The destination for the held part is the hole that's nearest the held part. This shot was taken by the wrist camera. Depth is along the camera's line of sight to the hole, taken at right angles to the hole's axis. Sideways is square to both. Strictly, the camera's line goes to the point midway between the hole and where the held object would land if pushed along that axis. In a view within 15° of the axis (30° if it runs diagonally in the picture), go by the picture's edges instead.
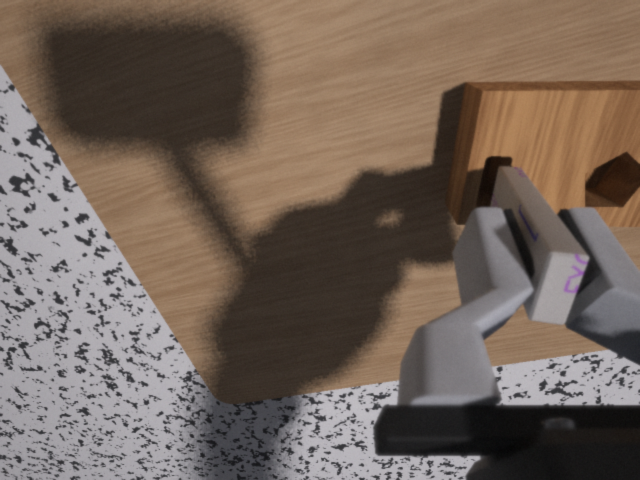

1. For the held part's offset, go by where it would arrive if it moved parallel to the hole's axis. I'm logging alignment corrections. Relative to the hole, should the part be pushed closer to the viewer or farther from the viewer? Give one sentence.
It should be pushed closer to the viewer.
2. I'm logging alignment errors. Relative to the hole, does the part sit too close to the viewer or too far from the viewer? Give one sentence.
It sits too far from the viewer.
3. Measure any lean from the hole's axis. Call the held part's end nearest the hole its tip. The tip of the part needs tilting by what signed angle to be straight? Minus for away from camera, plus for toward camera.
+11°
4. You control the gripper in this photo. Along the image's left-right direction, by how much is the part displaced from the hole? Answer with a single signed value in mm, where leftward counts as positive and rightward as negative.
-1 mm
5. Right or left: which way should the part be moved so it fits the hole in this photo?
left
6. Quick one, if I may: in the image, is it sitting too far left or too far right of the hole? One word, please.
right
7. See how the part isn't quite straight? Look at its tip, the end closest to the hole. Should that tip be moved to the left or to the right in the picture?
Left
